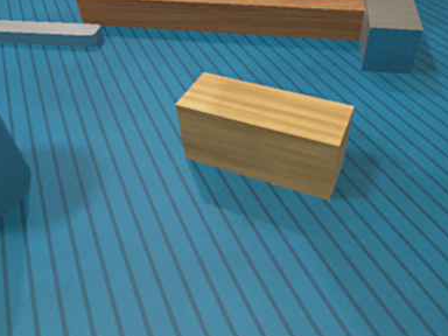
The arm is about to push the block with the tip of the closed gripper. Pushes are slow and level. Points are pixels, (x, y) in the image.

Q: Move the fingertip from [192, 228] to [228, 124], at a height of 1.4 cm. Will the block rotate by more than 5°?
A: Yes
